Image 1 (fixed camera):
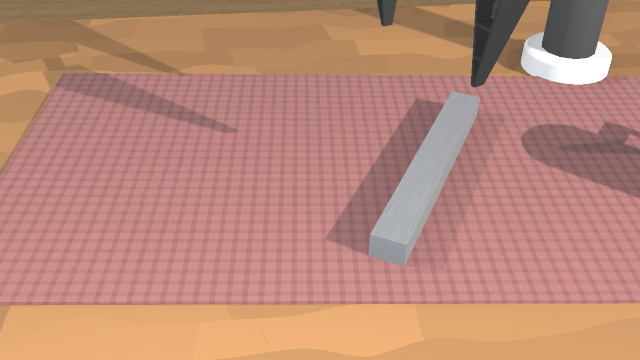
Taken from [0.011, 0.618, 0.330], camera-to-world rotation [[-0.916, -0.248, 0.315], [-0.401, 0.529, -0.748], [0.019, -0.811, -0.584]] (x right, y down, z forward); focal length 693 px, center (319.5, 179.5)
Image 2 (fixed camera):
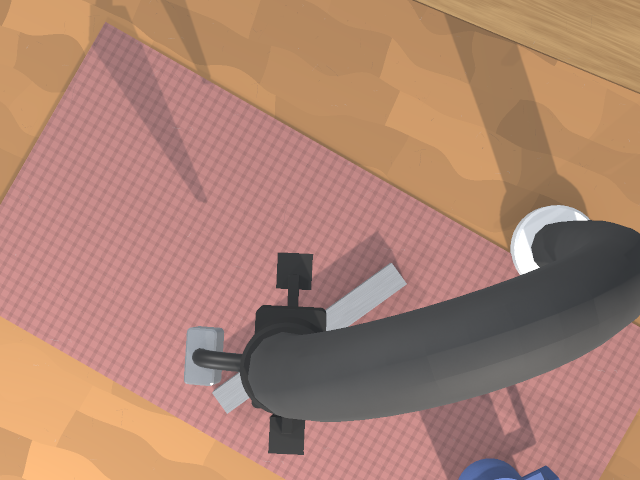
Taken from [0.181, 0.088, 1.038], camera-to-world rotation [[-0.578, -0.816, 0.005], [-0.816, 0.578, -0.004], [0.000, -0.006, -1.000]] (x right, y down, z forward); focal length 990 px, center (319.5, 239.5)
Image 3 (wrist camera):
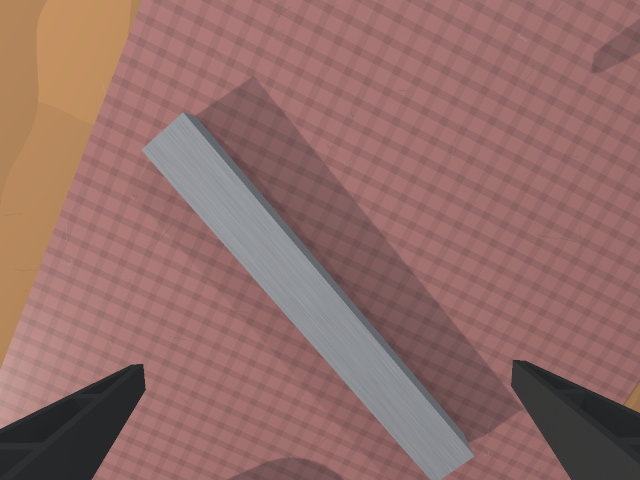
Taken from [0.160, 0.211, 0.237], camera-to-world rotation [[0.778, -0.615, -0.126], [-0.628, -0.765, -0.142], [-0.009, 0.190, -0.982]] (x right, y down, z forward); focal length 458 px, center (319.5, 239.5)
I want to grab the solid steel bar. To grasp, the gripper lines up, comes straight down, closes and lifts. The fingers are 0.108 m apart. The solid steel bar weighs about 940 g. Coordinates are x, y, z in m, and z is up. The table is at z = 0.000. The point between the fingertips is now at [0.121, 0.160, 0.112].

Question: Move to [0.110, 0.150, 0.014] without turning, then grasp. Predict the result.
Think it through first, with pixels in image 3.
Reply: Open fingertips: [217, 310] and [428, 307]
Their height above the table: 0.014 m
Way in: clear.
The fingers overlap it by 0.006 m from their tips.
They meet a corner or a slope.
That's too steep for friction to hold.
Answer: It slips out of the fingers as they lift.
